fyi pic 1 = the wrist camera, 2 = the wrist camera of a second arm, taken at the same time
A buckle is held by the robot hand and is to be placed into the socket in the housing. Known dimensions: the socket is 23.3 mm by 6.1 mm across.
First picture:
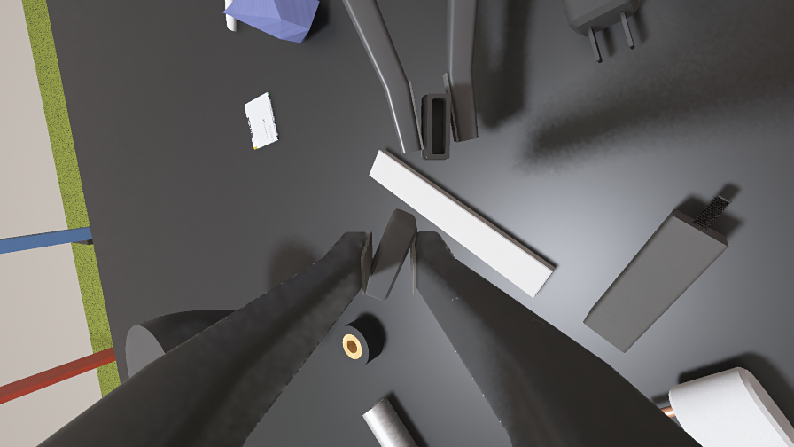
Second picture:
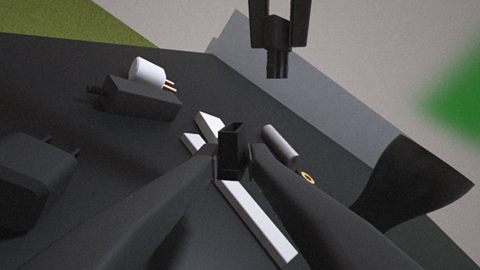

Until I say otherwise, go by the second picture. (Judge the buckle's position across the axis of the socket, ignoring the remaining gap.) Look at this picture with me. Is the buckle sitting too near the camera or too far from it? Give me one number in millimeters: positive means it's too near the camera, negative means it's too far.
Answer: -38.8 mm
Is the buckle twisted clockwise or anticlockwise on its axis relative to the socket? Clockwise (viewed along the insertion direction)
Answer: clockwise
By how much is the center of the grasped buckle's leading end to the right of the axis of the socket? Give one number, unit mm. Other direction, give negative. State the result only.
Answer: 24.9
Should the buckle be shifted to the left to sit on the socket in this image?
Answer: Yes
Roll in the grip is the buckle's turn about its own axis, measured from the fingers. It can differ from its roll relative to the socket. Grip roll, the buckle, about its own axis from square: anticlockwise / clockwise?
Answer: clockwise
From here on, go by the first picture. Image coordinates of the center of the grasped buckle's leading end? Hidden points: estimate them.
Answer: (392, 234)
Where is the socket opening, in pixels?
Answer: (438, 126)
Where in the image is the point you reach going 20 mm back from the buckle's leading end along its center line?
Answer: (391, 247)
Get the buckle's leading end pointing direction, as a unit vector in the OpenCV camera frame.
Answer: [0.01, -0.20, 0.98]
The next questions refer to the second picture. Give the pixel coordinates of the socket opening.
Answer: (233, 126)
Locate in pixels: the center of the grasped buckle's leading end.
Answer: (277, 78)
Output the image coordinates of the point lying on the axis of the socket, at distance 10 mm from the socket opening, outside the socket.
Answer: (233, 107)
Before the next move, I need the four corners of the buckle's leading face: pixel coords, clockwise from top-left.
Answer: (266, 78), (280, 78), (287, 78), (274, 78)
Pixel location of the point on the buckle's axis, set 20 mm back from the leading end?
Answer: (278, 45)
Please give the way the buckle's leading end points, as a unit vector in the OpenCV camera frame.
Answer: [0.01, 0.97, 0.23]
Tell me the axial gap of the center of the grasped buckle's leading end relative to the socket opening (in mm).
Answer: 23.7
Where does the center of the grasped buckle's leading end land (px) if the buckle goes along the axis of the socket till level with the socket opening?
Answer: (276, 115)
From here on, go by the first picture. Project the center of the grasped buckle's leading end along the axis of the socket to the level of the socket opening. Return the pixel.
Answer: (393, 222)
